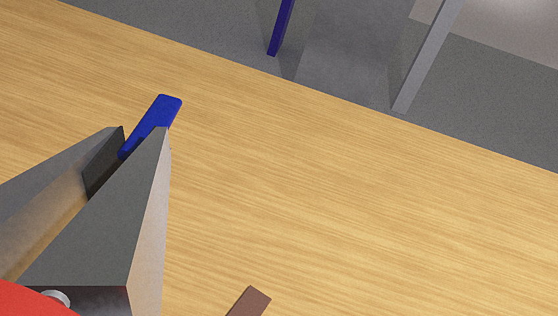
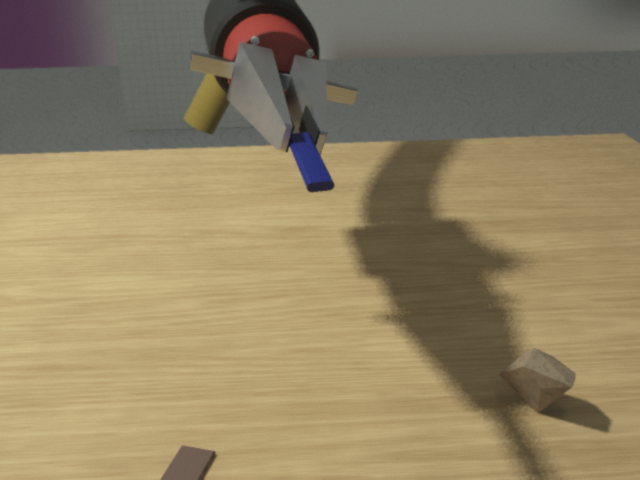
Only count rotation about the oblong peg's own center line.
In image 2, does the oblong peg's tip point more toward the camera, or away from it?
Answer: toward
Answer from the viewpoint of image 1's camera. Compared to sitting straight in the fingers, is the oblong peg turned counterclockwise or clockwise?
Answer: clockwise
